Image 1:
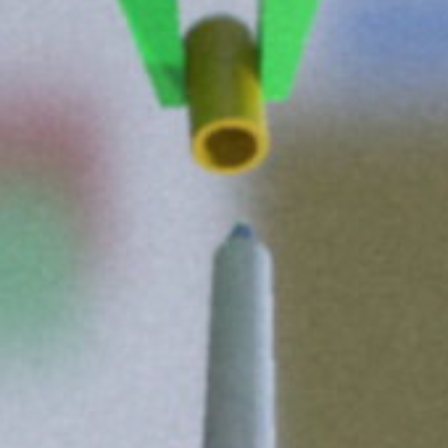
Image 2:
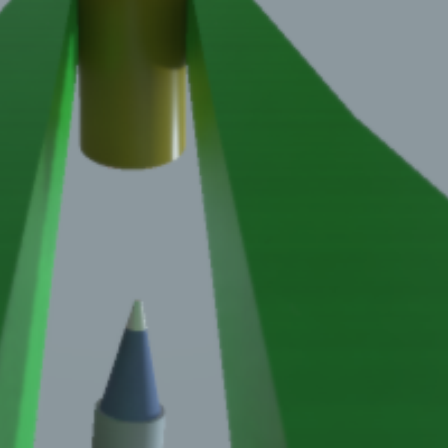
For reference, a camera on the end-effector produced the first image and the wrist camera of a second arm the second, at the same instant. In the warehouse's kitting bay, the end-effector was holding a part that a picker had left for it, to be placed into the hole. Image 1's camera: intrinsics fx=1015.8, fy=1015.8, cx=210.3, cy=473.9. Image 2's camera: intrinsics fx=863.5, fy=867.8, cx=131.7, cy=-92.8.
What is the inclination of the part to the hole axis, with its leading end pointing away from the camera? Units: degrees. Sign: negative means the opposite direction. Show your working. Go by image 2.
Leading end at (138, 300)
20 mm back along its center line: (129, 417)
If it were straight, that would be at (138, 396)
The difference has a component of 26.3 px closer to the camera
At about 4.04 px/mm, that's 26.3 / 4.04 = 6.5 mm
Its back end leans asin(6.5 / 20) = 19° that way, so its leading end points farther from the camera
Final answer: 19
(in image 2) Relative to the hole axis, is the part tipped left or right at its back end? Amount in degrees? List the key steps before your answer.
Leading end at (138, 300)
20 mm back along its center line: (129, 417)
If it were straight, that would be at (138, 396)
The difference has a component of 9.1 px left
At about 5.4 px/mm, that's 9.1 / 5.4 = 1.7 mm
Its back end leans asin(1.7 / 20) = 5° that way, so its leading end points right
Final answer: left, 5 degrees
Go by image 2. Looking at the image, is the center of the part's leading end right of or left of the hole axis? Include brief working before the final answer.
Leading end at (138, 300), hole at (132, 145)
Gap along the axis ≈ 27.9 mm
Pushed straight in, it lands at (137, 159)
Its miss has a component of 4.8 px right
Scale that way ≈ 5.49 px/mm
Offset = 4.8 / 5.49 = 0.9 mm
Final answer: right
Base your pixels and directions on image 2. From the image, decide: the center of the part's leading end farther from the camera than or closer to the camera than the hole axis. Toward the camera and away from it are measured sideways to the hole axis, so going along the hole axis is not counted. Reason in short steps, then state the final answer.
Image 2: leading end at (138, 300), hole at (132, 145)
Image 1: leading end at (241, 219), hole at (229, 148)
Let g be the gap along the axis, d the offset away from image 2's camera, and s the offset to the right in image 2
s ≈ 0.9 mm
In image 2 it looks 27.5 mm out along the axis: 0.9 g - 0.43 d = 27.5
In image 1 it looks 16.1 mm out along the axis: 0.71 g + 0.7 d + 0.04 s = 16.1
Solving: g = 28.0 mm, d = -5.4 mm
Final answer: closer
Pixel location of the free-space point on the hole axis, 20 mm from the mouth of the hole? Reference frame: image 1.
(235, 209)
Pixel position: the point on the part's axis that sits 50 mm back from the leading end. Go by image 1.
(239, 349)
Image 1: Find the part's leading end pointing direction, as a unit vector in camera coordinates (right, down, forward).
[0.03, -0.70, 0.72]
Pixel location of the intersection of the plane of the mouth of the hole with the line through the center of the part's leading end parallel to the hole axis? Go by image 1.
(232, 131)
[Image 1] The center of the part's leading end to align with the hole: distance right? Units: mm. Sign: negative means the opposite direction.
-1.2
